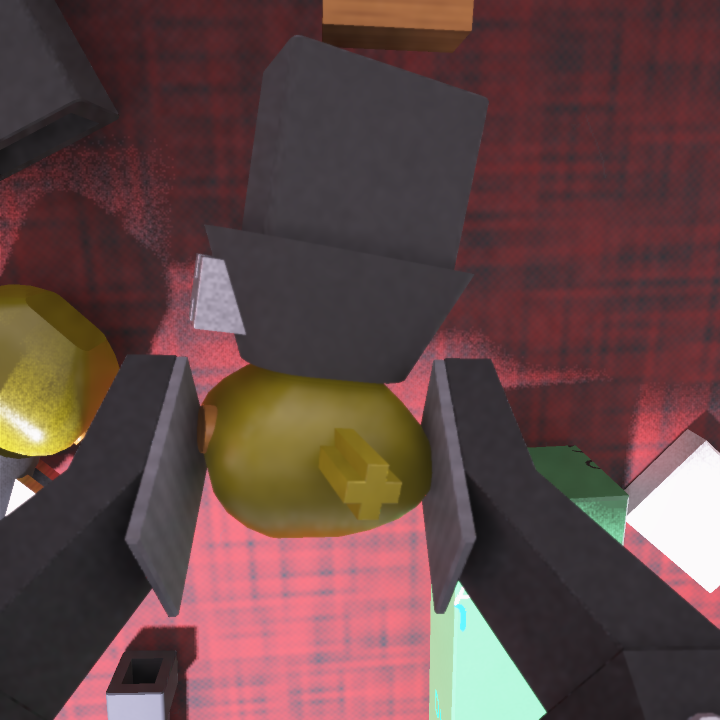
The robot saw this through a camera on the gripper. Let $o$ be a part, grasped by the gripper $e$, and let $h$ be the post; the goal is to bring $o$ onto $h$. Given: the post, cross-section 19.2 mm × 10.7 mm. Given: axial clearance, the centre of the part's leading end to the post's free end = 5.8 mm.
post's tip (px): [392, 39]
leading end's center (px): [372, 84]
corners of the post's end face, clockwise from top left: [322, 23], [471, 31], [452, 52], [322, 46]
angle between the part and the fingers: 55.0°
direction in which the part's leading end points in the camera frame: [0.18, -0.97, -0.17]
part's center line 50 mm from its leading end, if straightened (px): [363, 421]
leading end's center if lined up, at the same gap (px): [390, 85]

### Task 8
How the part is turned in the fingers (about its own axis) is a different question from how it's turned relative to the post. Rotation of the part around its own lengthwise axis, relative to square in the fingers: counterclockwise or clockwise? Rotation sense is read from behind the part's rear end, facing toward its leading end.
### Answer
clockwise

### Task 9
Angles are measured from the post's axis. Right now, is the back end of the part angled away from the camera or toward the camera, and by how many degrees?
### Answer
Toward the camera, 5.5 degrees

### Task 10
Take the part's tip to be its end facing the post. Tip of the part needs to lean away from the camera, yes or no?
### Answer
No

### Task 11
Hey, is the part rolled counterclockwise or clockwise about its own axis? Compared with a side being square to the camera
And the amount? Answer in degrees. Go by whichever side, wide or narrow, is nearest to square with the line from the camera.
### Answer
clockwise, 19.2°

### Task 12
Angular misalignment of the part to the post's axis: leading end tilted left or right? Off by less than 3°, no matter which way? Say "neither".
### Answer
right

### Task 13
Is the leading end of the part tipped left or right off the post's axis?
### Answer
right

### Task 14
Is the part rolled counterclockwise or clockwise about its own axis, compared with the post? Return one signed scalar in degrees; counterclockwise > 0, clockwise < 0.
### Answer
-16.2
